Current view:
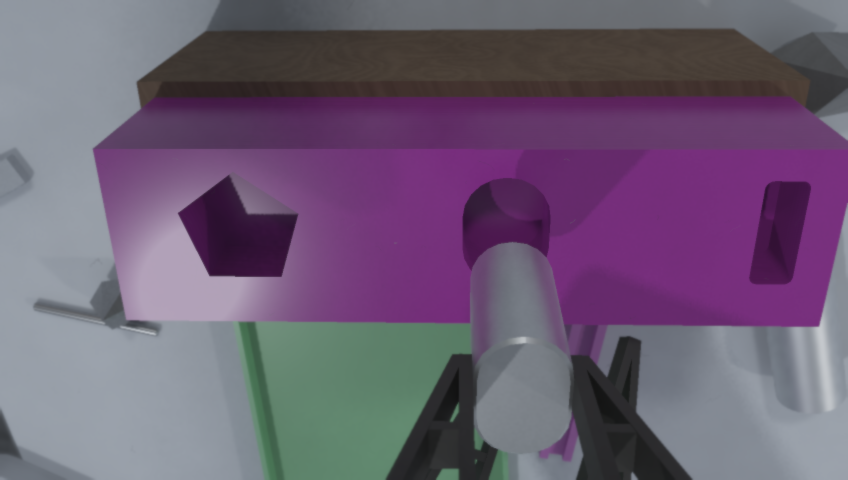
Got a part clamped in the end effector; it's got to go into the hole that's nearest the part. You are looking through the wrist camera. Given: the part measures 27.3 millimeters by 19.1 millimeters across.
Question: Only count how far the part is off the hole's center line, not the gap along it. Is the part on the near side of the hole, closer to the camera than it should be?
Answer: No
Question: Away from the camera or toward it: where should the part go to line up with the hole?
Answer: Toward it
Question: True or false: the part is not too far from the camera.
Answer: False
